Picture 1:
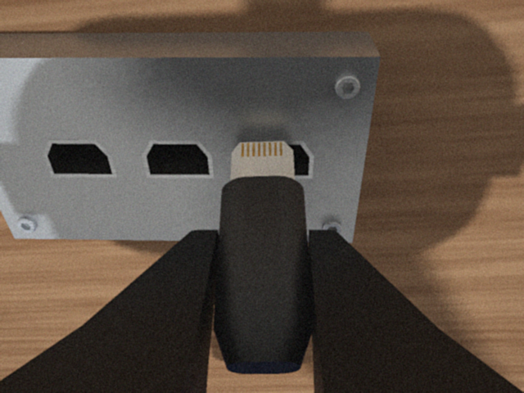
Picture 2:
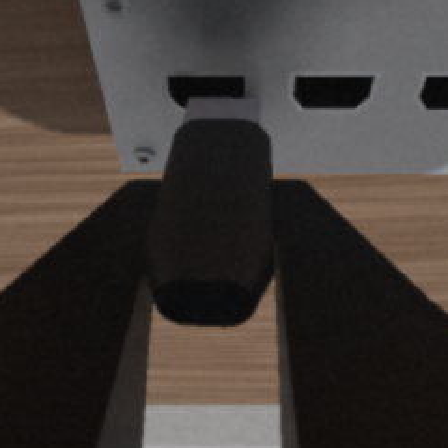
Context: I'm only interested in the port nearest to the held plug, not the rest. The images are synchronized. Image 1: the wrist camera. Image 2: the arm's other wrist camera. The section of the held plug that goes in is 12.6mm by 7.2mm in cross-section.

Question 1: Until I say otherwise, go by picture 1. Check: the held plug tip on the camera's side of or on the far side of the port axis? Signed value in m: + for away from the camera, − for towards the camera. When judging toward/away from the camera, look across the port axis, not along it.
-0.0033
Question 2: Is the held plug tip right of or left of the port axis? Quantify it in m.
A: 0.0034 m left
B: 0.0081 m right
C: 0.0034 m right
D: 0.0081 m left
A
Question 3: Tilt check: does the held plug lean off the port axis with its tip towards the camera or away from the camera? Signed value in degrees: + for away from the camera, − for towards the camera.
-17
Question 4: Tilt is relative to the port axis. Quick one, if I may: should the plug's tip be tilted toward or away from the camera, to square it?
Away
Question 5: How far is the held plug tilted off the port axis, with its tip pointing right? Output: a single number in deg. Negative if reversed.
-3
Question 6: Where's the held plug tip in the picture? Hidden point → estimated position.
(262, 152)
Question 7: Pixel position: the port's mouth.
(278, 160)
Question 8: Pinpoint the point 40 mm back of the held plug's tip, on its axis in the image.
(263, 350)
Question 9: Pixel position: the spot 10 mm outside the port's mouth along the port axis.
(277, 188)
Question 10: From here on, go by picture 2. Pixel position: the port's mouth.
(206, 92)
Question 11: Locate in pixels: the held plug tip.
(224, 115)
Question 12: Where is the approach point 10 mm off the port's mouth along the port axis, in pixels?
(203, 134)
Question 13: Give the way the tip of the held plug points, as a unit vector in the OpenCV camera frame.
[0.07, -0.52, 0.85]
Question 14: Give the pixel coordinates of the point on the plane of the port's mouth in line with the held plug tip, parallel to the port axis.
(225, 106)
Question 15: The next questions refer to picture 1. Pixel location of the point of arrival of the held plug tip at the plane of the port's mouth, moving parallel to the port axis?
(262, 146)
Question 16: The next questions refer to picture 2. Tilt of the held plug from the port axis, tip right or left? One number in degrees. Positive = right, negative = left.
3
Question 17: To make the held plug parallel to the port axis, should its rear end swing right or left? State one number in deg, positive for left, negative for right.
-3
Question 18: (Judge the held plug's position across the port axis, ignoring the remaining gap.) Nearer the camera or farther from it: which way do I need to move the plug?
Nearer the camera.
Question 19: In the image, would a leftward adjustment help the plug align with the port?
Yes
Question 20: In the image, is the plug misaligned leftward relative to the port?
No
